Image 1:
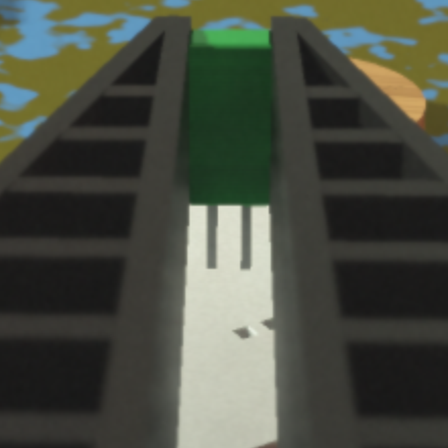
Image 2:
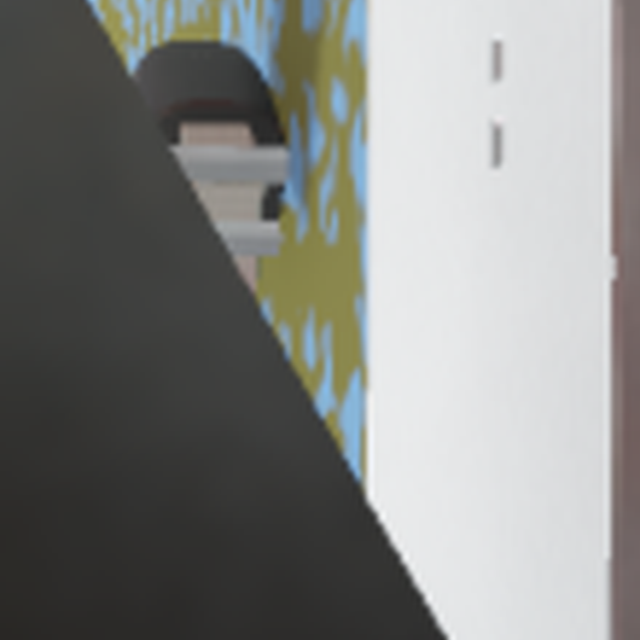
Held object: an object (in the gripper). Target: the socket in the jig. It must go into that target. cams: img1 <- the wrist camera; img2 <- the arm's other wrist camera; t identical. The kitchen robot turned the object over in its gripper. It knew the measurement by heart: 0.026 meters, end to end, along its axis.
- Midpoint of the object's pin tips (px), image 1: (228,266)
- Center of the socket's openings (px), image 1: (259,327)
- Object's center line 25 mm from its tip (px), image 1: (230,41)
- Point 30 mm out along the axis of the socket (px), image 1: (263,68)
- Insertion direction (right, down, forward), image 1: [0.00, 0.92, 0.39]
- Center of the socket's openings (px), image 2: (497,100)
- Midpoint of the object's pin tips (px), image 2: (282,202)
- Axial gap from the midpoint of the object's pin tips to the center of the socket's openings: 8.9 mm
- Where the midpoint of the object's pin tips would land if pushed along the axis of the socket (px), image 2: (500,202)
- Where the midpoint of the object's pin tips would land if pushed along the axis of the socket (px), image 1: (228,340)
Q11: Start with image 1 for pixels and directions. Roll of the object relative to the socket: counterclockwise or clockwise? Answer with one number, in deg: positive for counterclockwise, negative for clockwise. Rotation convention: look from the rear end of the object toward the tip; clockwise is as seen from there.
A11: -32
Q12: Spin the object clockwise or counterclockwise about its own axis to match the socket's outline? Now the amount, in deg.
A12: Counterclockwise, 32°
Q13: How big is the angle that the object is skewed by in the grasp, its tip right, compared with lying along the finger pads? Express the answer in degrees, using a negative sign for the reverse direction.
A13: 0
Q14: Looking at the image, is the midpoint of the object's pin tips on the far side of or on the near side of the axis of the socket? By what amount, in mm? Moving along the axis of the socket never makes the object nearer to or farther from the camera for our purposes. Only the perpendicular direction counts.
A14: Near side, 2.7 mm
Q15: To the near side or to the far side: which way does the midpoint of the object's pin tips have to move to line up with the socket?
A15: Far side
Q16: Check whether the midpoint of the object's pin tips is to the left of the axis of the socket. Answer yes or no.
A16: Yes
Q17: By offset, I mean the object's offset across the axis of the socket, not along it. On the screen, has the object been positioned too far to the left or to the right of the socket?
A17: It has been positioned too far to the left.
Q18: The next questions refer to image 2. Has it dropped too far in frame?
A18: Yes
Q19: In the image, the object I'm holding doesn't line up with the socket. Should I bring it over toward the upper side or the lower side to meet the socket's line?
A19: upper
